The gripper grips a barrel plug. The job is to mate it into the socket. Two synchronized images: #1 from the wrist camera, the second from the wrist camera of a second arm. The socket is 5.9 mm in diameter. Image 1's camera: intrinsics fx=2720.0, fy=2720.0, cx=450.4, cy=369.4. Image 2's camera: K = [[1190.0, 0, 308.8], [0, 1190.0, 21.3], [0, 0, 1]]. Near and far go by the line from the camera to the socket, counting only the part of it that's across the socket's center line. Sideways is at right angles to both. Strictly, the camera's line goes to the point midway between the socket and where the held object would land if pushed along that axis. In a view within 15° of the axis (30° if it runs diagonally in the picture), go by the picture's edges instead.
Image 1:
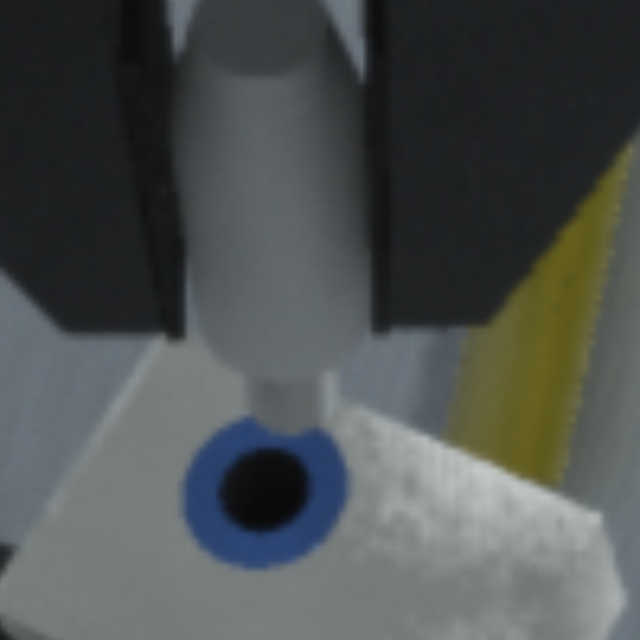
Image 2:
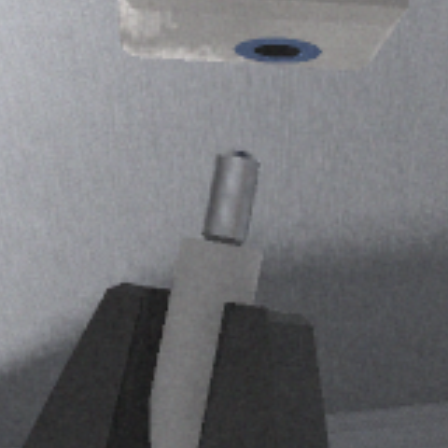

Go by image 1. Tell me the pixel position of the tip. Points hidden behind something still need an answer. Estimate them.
[292, 399]
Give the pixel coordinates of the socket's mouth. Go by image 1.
[264, 489]
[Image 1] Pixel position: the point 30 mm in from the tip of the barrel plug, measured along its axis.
[267, 107]
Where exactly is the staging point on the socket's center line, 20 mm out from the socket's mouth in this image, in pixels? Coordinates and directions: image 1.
[185, 343]
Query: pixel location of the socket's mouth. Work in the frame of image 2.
[277, 50]
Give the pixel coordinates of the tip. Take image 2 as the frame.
[239, 152]
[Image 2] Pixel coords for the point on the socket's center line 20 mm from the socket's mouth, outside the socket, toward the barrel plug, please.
[272, 214]
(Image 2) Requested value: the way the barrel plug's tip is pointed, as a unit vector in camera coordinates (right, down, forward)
[0.17, -0.96, 0.22]
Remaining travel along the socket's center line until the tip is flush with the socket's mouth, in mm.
12 mm
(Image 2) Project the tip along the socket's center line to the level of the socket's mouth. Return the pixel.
[244, 53]
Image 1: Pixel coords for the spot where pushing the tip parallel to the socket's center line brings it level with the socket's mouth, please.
[335, 486]
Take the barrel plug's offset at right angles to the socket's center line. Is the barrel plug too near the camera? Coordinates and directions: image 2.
No
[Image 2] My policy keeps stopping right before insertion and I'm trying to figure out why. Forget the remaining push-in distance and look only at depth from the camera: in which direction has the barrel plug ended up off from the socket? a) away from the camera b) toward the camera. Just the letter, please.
a
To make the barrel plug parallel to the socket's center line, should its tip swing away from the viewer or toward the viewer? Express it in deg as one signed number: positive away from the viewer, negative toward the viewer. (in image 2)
6
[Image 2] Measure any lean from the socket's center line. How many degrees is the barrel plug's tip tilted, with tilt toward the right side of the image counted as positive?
8°
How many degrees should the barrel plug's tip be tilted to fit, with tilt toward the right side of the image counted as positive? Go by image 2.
-8°
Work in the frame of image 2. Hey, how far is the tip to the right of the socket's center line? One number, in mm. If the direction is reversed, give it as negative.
-4
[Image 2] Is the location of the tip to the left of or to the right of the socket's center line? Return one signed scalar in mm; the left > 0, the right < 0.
4
